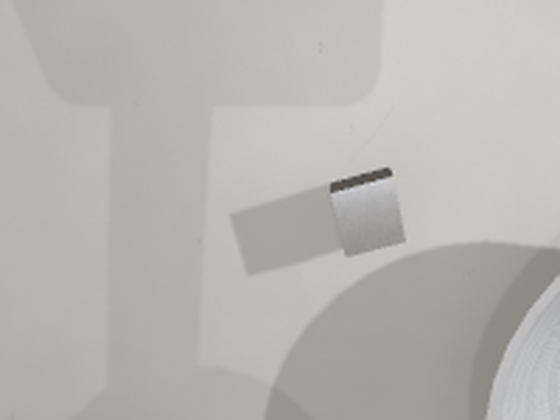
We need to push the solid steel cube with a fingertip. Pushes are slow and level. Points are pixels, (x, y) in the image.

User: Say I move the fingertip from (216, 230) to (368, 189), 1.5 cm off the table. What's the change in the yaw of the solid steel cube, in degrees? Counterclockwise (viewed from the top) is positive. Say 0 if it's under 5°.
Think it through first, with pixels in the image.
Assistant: In the image, it goes mostly right.
The center of mass is at (367, 211).
The push's line passes above the center of mass.
Pushing right, above the center of mass, turns it clockwise.
Answer: -44
